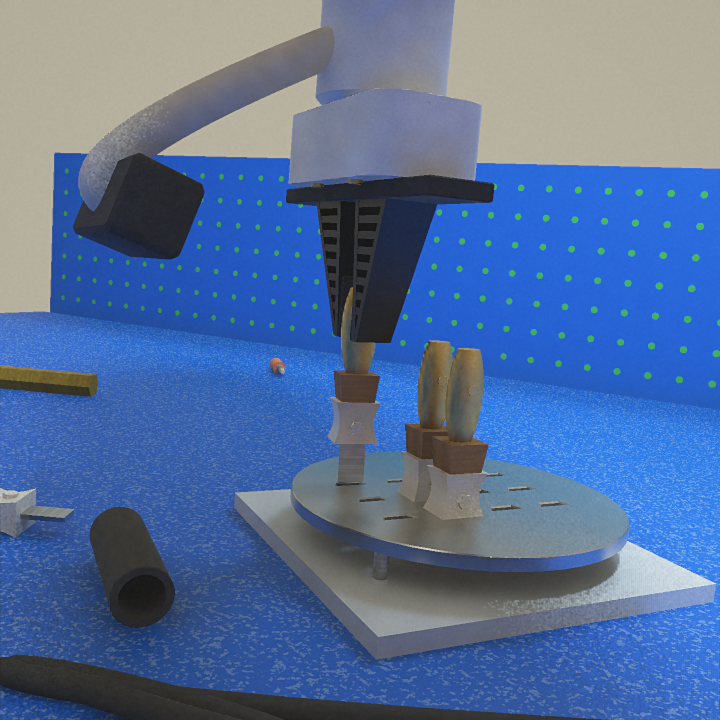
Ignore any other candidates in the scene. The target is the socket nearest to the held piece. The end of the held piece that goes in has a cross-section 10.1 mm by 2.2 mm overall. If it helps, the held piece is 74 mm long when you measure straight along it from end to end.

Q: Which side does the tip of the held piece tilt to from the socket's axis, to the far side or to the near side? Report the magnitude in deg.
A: Near side, 2 degrees
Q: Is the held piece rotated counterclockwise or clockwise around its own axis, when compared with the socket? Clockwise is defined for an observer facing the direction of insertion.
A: Clockwise
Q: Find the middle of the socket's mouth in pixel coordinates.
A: (349, 483)
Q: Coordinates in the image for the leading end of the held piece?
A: (349, 481)
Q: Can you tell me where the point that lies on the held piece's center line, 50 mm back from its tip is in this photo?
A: (357, 351)
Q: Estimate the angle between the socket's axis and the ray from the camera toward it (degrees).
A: 74 degrees
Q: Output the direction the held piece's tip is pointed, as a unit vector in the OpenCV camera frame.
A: [-0.06, 0.99, 0.10]
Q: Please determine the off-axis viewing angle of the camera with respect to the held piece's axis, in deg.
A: 76 degrees
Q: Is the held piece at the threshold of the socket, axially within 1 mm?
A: Yes
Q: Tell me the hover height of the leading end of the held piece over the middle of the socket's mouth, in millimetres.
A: 1 mm
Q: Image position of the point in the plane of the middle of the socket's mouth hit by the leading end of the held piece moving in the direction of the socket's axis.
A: (349, 483)
